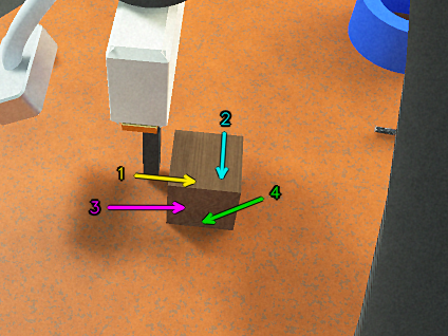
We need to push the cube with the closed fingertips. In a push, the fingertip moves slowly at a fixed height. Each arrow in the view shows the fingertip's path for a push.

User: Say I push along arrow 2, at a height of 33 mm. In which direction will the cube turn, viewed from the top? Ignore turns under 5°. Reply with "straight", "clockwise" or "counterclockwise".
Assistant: clockwise
